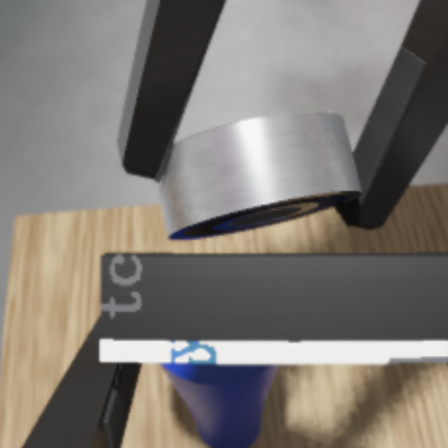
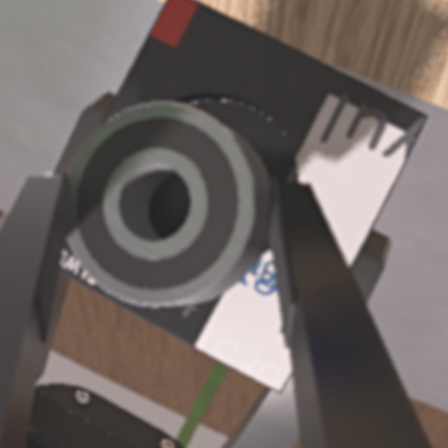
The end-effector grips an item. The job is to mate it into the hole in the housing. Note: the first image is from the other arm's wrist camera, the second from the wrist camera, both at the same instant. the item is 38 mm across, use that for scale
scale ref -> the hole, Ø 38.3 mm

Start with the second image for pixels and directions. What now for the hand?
Swing the item's tail end 11° right and 7° down in the image, pivoting on its leading end. Move the item 4.5 mm right and 5.3 mm up in the image. Then guide it straight in.
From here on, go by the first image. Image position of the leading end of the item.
[265, 217]
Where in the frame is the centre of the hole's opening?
[274, 260]
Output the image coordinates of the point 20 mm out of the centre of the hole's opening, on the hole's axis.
[274, 161]
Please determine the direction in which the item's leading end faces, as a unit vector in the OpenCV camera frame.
[0.23, 0.97, -0.08]
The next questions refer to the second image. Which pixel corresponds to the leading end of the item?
[181, 209]
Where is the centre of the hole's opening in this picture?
[208, 183]
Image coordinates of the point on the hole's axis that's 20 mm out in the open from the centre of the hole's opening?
[196, 183]
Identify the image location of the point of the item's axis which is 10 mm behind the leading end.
[163, 205]
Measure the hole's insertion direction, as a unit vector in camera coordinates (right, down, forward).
[0.17, 0.12, 0.98]
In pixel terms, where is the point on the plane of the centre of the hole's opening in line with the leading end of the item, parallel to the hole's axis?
[187, 208]
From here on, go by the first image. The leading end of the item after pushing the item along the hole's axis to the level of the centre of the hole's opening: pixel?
[265, 259]
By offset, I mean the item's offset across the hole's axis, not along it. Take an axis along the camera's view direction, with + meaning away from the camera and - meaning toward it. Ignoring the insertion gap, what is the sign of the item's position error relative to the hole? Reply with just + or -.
-
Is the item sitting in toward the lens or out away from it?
in
